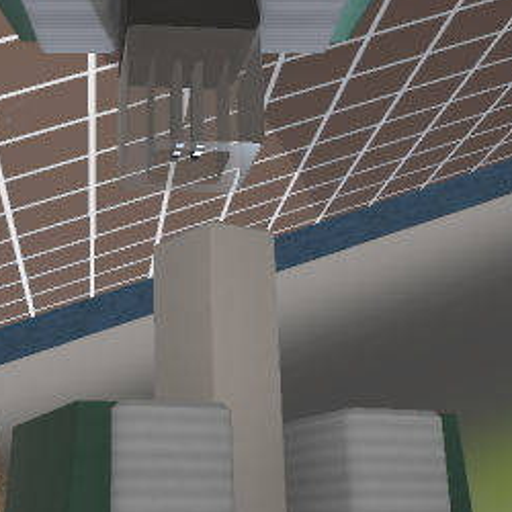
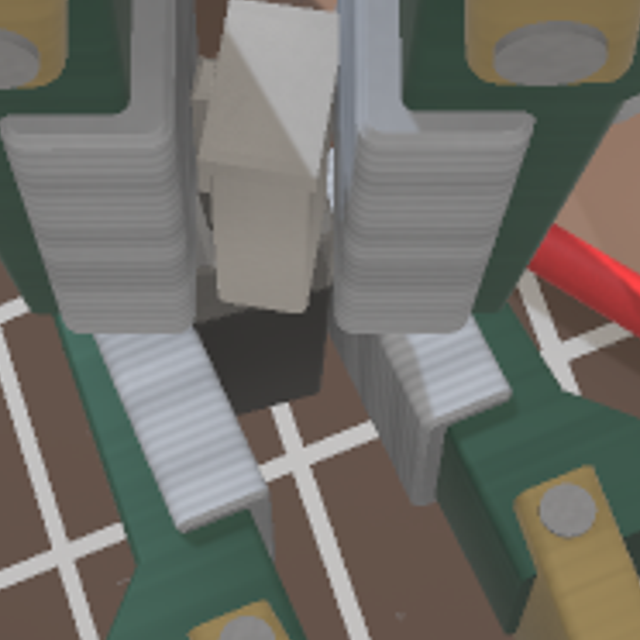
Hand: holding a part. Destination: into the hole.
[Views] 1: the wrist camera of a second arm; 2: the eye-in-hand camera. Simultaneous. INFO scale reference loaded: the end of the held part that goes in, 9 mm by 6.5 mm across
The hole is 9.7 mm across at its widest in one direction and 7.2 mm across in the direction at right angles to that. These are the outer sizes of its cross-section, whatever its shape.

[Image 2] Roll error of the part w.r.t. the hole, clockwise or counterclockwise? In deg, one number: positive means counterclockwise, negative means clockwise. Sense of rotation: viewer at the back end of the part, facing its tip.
-26
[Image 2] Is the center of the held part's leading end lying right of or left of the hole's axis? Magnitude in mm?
right, 2.5 mm
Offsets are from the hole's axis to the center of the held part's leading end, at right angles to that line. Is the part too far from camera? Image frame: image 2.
No
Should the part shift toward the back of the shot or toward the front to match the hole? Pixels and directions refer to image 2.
Toward the back
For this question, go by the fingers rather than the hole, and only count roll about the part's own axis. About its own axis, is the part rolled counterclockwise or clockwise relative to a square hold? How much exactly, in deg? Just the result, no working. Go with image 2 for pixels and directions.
clockwise, 10°
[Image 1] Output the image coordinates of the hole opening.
(187, 168)
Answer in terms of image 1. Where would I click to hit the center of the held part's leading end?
(212, 237)
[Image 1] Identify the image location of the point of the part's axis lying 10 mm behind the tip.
(215, 358)
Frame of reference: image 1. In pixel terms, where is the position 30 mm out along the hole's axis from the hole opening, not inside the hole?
(193, 493)
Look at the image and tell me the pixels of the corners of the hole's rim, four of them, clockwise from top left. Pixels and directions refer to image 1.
(155, 149), (232, 151), (216, 185), (145, 183)
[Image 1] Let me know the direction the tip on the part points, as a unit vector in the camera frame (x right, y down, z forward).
[-0.02, -0.94, 0.34]
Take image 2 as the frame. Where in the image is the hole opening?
(237, 169)
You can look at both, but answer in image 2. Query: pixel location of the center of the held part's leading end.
(271, 251)
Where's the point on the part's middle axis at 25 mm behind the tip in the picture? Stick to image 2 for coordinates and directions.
(273, 91)
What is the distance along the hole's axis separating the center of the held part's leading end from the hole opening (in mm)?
10.2 mm
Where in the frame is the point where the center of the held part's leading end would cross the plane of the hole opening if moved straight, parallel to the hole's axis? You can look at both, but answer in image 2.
(271, 300)
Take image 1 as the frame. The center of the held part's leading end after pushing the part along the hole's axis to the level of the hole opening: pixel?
(209, 123)
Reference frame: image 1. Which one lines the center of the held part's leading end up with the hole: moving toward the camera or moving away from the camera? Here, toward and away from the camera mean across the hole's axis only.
away
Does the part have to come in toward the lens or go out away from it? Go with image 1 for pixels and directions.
out
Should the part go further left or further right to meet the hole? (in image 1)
left
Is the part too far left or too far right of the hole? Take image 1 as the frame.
right
